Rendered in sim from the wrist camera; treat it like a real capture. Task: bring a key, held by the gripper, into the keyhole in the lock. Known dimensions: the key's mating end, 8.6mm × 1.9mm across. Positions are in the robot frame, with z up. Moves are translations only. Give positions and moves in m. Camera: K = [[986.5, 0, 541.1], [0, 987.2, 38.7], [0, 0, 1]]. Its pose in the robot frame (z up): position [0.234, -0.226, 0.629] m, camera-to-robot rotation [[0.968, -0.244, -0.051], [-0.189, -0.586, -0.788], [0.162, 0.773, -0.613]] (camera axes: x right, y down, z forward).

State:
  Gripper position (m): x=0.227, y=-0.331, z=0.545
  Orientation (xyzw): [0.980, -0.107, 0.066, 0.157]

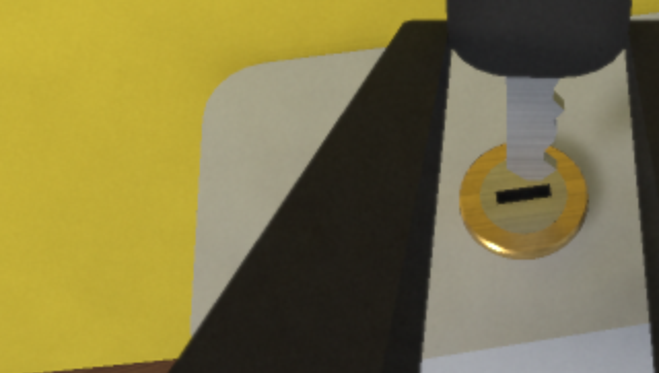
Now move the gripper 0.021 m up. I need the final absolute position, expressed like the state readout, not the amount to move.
x=0.227, y=-0.331, z=0.566
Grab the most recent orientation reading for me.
[0.980, -0.107, 0.066, 0.157]
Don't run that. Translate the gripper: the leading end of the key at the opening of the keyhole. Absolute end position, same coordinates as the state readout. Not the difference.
x=0.224, y=-0.339, z=0.544
